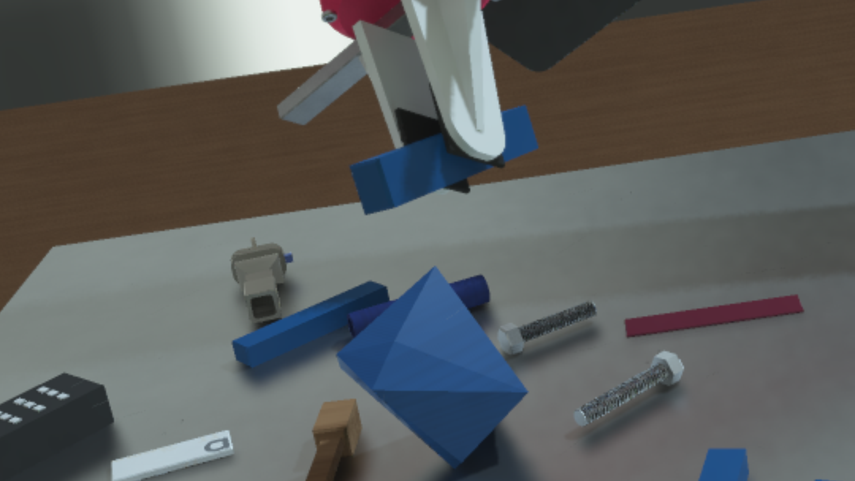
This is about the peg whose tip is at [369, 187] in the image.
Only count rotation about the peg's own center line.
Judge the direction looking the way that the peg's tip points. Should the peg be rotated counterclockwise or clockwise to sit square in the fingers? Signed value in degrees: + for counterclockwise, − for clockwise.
-18
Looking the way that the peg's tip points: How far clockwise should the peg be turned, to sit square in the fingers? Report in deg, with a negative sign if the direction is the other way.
18
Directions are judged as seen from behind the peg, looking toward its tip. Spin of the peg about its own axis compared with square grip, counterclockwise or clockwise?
counterclockwise
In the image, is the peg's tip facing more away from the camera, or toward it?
toward
